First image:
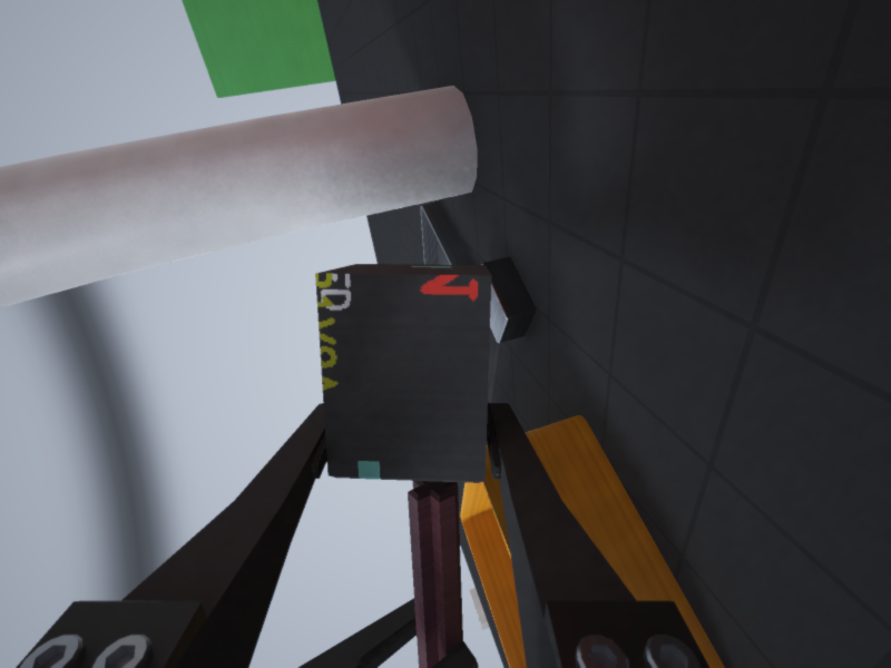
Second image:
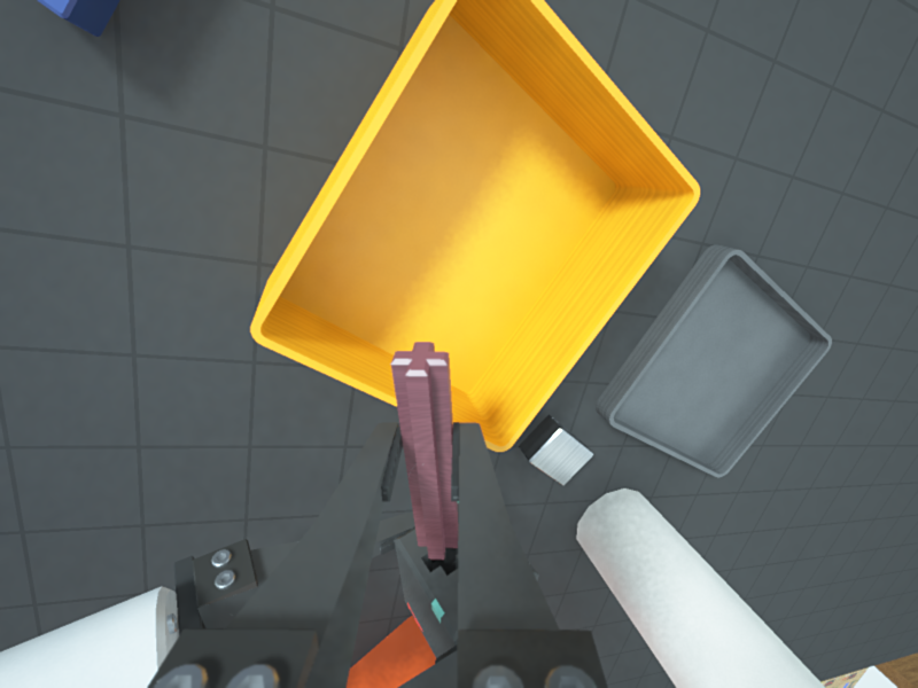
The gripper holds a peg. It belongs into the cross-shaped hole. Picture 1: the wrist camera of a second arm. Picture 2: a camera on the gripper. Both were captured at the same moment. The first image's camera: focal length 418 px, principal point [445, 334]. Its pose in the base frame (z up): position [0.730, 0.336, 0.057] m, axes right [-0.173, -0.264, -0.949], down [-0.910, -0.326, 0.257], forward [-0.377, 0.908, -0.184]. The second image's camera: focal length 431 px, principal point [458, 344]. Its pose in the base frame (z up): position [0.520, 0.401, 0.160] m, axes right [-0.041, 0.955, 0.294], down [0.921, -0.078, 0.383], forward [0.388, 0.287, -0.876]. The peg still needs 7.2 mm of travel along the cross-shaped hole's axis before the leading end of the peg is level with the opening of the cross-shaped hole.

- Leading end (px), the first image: [432, 484]
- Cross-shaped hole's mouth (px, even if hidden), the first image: [428, 460]
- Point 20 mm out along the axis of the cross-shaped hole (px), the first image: [428, 521]
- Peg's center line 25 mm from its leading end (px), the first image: [436, 558]
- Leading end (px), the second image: [438, 541]
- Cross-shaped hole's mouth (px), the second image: [443, 553]
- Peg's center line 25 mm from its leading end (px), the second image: [434, 498]
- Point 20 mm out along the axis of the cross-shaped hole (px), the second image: [441, 523]
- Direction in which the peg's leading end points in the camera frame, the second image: [0.03, 0.82, 0.57]
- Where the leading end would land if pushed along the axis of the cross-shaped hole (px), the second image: [439, 551]
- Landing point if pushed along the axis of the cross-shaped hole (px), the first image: [432, 461]

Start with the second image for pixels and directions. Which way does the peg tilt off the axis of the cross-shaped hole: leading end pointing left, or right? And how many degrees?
1.3 deg right

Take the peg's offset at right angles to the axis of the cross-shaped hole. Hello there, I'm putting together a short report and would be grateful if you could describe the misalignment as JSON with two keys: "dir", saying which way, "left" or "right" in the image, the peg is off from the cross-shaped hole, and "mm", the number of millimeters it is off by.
{"dir": "left", "mm": 1.4}

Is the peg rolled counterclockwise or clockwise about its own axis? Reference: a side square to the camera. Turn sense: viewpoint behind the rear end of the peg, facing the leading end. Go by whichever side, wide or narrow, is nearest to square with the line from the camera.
Clockwise

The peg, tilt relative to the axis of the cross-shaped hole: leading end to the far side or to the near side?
Near side

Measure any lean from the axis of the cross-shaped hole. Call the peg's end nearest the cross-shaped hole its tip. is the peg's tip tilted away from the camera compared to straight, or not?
no

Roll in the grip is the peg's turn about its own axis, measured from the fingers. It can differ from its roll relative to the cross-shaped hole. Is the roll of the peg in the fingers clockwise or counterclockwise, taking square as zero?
Clockwise

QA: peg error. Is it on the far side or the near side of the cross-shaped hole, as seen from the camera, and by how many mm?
Far side, 0.8 mm
